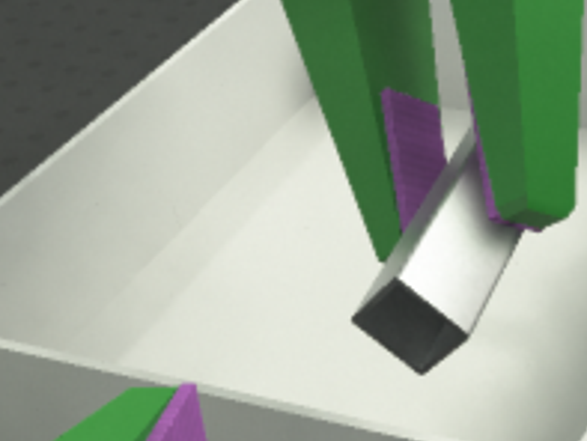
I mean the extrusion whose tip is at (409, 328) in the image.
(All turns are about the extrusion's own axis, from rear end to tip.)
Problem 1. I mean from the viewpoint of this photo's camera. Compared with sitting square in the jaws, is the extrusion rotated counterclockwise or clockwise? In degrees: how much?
15 degrees counterclockwise

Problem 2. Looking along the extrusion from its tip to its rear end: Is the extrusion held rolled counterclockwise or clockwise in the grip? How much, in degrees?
15 degrees counterclockwise

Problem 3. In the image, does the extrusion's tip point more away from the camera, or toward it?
Toward
